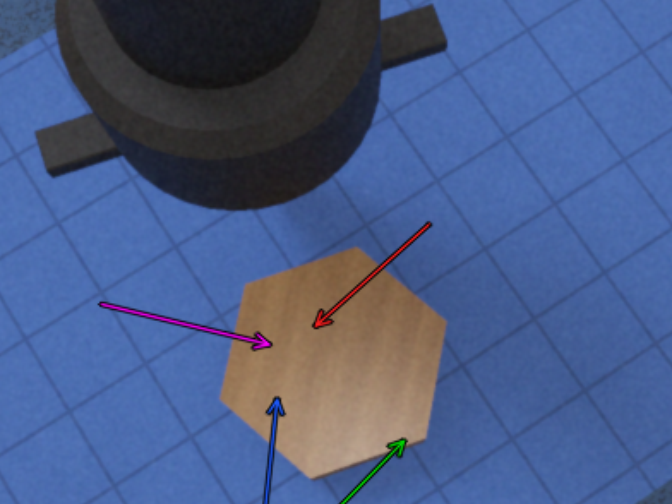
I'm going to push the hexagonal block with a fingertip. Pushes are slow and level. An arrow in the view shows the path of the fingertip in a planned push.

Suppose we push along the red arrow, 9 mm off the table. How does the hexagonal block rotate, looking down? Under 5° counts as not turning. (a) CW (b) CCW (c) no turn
b
